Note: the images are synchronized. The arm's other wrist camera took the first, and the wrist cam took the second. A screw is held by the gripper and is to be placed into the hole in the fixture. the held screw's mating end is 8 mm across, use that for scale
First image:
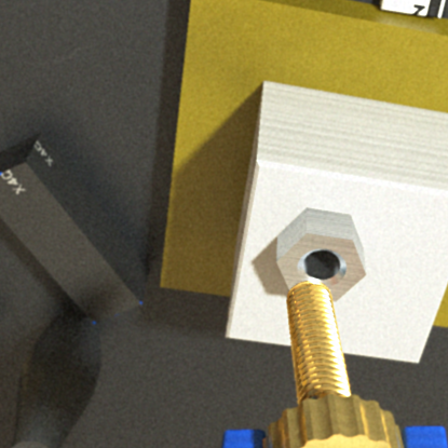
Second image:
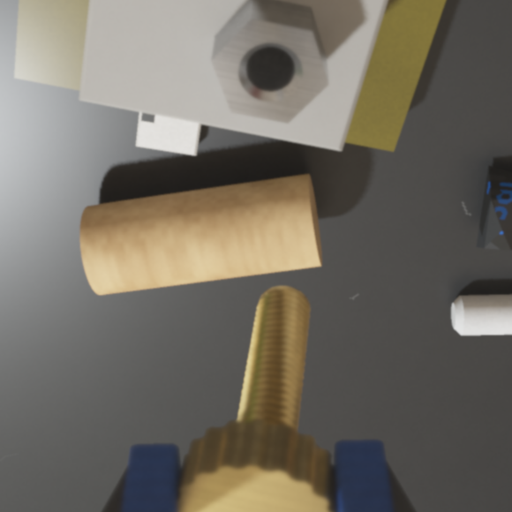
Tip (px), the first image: [308, 297]
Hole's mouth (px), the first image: [321, 268]
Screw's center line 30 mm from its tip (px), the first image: [329, 431]
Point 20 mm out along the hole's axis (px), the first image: [323, 328]
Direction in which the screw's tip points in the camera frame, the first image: [-0.12, -0.58, 0.81]
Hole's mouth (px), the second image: [270, 72]
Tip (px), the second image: [284, 304]
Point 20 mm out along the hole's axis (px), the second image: [268, 131]
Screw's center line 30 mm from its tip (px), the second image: [262, 460]
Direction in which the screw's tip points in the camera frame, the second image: [0.12, -0.58, 0.80]
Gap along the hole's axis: 35.5 mm
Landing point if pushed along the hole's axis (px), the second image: [284, 178]
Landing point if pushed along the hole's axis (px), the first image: [307, 187]
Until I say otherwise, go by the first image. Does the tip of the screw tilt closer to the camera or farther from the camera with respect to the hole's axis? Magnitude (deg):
Farther, 0.1°
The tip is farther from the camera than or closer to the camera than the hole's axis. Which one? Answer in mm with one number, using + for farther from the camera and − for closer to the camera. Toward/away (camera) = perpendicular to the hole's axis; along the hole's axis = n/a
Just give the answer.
-21.0
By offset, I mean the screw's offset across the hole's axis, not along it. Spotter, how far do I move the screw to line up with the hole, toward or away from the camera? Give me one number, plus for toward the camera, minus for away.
-21.0 mm
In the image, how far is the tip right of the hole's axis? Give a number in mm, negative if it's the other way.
-2.6
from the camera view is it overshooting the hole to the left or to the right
to the left
